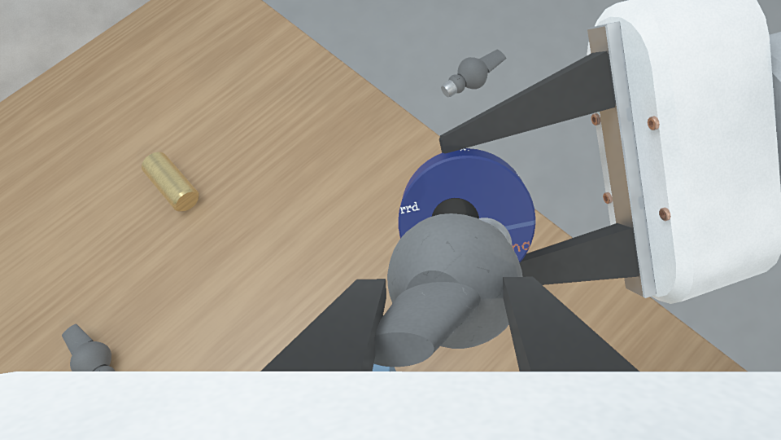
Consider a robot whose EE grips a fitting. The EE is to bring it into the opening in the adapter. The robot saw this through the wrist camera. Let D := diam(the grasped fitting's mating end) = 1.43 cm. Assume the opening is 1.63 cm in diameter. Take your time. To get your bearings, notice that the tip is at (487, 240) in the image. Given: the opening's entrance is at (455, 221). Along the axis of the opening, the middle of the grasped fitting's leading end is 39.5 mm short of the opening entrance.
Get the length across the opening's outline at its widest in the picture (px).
47 px
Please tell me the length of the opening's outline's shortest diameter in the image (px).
45 px
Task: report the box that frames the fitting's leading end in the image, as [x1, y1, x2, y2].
[466, 219, 509, 261]
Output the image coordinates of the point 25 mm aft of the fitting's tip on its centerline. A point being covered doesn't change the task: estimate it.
(464, 269)
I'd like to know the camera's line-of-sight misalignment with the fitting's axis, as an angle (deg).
21°
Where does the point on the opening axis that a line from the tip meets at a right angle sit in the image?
(458, 259)
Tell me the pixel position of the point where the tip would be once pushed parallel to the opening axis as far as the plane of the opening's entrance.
(479, 205)
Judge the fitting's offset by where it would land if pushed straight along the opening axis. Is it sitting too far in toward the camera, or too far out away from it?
Too far in toward the camera
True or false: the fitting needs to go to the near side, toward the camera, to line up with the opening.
False
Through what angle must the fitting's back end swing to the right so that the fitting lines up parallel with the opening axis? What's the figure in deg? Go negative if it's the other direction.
+17
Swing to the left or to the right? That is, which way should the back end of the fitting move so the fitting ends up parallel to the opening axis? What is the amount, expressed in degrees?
right, 17°
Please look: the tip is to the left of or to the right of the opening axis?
right
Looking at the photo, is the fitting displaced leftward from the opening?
No
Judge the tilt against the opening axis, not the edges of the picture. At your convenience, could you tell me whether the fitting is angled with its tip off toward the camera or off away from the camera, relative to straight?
Away
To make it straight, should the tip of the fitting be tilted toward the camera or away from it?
The tip should be tilted 4° toward the camera.
